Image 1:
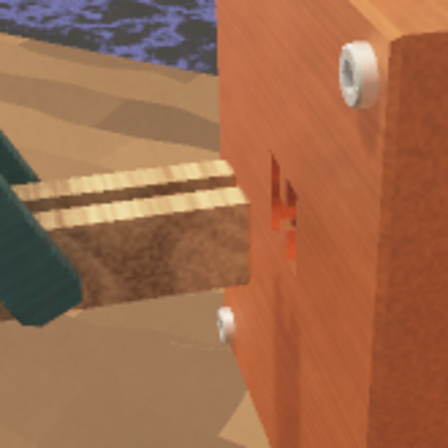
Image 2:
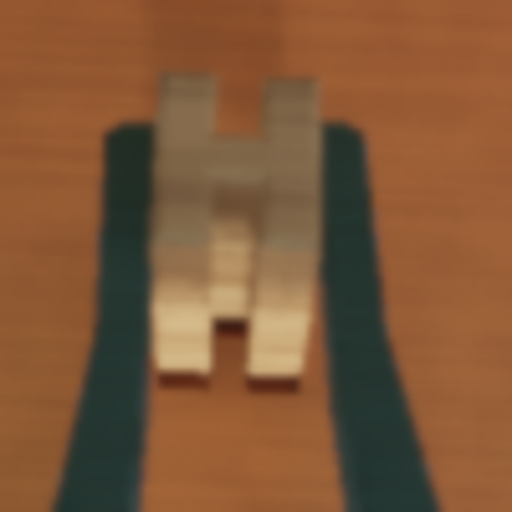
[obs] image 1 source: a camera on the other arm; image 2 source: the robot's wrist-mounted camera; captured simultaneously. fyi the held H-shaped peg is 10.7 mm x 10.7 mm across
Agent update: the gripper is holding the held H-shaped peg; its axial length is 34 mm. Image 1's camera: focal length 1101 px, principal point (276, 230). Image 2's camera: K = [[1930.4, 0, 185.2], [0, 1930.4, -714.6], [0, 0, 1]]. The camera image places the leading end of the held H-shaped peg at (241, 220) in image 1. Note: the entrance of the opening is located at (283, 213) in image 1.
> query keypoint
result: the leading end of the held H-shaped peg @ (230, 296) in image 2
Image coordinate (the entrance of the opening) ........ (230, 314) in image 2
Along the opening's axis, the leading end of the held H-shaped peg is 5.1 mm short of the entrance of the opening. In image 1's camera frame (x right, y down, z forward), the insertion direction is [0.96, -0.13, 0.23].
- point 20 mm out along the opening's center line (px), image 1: (112, 236)
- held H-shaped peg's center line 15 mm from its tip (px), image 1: (112, 238)
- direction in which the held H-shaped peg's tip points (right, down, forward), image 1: [0.96, -0.14, 0.23]
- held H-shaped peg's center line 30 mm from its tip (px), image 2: (236, 174)
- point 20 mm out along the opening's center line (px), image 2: (235, 241)
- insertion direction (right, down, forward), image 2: [0.00, 0.66, 0.75]
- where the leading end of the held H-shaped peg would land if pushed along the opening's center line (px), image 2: (229, 313)
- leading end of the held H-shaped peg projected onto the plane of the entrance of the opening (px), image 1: (283, 214)
